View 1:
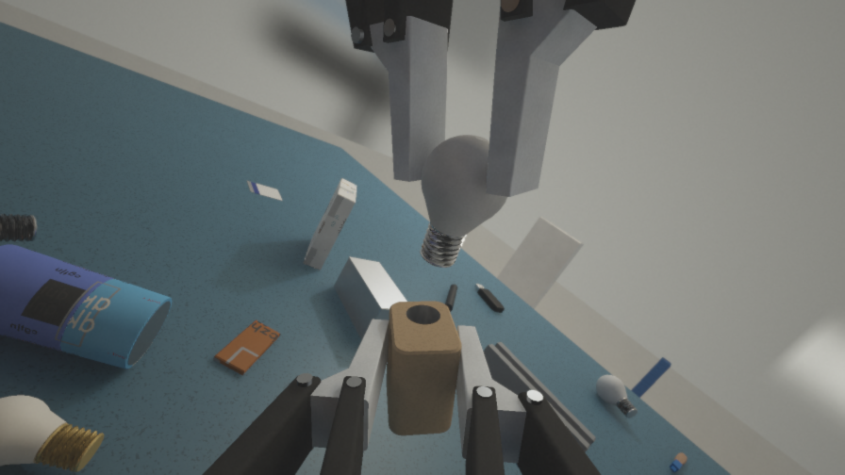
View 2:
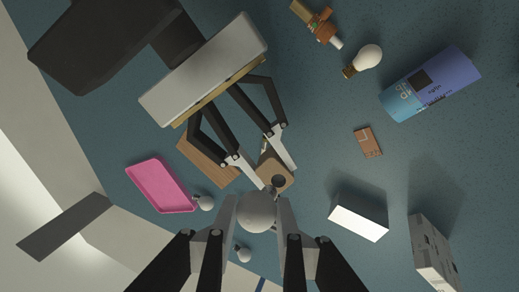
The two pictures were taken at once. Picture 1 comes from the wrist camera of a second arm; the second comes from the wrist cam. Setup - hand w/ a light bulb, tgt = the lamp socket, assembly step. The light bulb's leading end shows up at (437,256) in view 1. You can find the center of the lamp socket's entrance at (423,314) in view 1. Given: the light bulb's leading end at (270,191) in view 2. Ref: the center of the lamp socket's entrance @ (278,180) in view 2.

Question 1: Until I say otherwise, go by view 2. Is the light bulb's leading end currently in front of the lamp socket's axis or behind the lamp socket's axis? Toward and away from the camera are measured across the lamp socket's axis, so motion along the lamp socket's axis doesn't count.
in front

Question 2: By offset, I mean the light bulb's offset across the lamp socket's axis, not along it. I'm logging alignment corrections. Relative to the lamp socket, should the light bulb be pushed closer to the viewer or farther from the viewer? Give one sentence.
It should be pushed farther from the viewer.
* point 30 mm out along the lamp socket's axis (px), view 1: (429,248)
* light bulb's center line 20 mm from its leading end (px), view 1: (454,210)
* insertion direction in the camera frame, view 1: [-0.07, 0.93, 0.36]
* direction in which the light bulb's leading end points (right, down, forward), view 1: [-0.27, 0.82, 0.51]
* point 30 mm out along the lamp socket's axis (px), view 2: (278,196)
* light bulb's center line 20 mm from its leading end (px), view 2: (262,203)
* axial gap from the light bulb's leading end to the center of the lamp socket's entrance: 29.6 mm
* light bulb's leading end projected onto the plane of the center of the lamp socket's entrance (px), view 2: (271,177)
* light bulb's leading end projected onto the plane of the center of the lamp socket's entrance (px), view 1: (430,324)

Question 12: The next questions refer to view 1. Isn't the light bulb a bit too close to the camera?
Yes

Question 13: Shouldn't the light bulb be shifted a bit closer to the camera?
No
